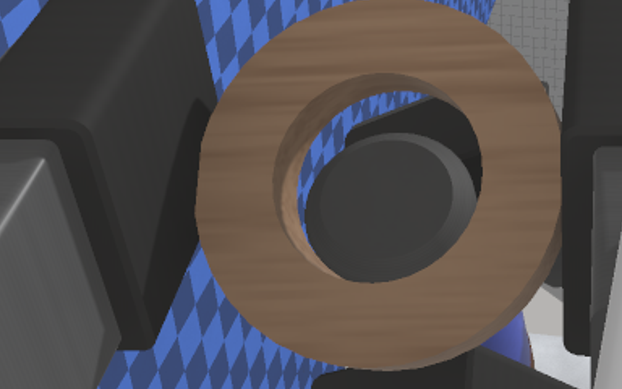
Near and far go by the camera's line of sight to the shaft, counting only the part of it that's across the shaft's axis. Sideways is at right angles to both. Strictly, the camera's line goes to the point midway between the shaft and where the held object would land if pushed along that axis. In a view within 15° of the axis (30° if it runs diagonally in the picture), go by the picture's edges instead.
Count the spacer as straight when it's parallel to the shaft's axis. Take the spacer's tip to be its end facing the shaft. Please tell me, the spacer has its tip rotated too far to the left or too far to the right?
Too far to the right.
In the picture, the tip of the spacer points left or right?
right
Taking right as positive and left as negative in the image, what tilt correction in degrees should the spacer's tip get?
-11°
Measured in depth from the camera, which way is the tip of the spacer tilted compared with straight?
Away from the camera
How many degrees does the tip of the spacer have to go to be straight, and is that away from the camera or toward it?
13°, toward the camera
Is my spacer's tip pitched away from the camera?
Yes.
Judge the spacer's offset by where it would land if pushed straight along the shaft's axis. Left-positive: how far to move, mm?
1.1 mm
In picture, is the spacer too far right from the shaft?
Yes
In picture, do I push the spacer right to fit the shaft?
No
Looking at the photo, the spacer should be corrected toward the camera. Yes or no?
No
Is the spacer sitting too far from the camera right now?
No
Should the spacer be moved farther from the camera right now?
Yes
